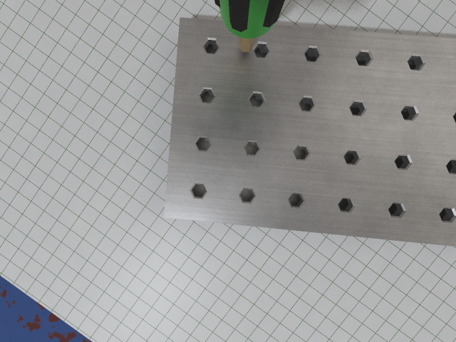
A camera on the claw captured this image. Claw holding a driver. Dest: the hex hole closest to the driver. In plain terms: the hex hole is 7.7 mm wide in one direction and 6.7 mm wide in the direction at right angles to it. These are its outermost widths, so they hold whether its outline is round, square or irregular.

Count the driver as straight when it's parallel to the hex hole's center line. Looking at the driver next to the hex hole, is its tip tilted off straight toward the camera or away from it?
Its tip is tilted off away from the camera.
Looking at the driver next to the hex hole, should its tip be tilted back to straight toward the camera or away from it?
Its tip should be tilted back toward the camera.
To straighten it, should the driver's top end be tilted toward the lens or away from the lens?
Away from the lens, 8 degrees.
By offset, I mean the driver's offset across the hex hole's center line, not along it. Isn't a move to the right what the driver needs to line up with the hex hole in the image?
Yes
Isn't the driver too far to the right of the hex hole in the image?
No
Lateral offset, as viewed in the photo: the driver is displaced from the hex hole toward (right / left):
Left
